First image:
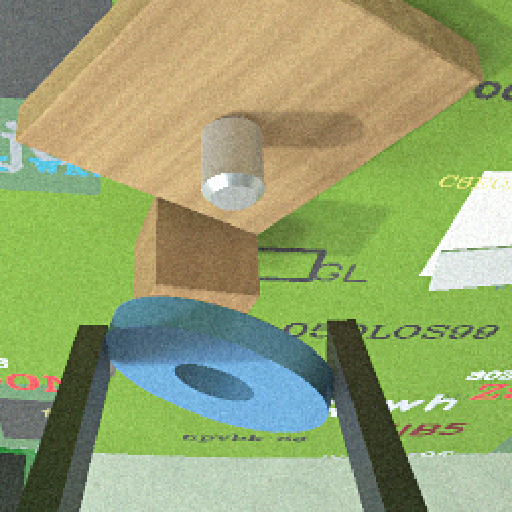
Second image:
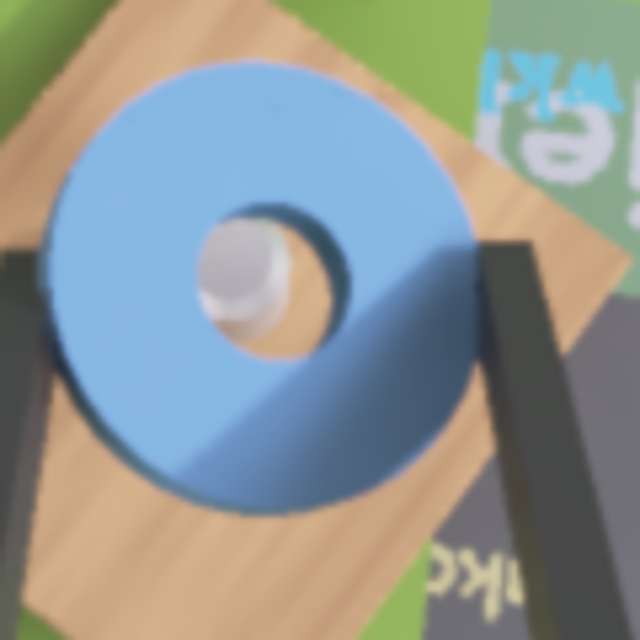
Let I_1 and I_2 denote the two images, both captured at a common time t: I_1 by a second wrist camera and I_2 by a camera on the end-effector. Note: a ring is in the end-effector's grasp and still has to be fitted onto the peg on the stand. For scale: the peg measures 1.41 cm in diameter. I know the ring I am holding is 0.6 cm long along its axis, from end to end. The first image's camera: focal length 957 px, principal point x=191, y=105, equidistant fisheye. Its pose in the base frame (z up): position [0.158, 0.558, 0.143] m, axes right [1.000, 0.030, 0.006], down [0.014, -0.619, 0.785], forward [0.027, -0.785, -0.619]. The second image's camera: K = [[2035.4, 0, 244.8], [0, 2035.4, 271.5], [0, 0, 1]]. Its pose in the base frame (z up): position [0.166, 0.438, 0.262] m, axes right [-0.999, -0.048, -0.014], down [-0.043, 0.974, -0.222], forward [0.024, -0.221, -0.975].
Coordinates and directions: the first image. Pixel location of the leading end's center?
x=223, y=354
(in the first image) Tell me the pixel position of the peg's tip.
x=234, y=198
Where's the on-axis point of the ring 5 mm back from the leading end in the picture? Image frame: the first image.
x=215, y=378
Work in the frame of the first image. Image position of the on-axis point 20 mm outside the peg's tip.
x=236, y=279
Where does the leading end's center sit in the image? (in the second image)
x=255, y=294
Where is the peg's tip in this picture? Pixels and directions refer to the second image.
x=229, y=258
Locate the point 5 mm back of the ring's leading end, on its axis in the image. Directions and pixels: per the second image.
x=272, y=282
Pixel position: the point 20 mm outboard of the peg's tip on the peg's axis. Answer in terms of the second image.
x=225, y=215
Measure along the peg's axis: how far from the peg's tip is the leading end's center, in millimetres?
43 mm
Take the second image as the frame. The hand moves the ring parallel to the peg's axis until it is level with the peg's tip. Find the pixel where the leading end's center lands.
x=258, y=372
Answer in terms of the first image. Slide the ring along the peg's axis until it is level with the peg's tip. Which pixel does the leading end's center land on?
x=218, y=163
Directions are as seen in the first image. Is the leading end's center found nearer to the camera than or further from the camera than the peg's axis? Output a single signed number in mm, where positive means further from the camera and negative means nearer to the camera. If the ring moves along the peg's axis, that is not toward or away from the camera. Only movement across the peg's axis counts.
-14
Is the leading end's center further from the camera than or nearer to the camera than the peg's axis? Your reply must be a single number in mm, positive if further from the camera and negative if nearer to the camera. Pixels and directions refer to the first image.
-14
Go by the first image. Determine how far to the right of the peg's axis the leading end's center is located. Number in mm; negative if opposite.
-3
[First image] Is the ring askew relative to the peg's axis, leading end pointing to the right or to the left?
Right
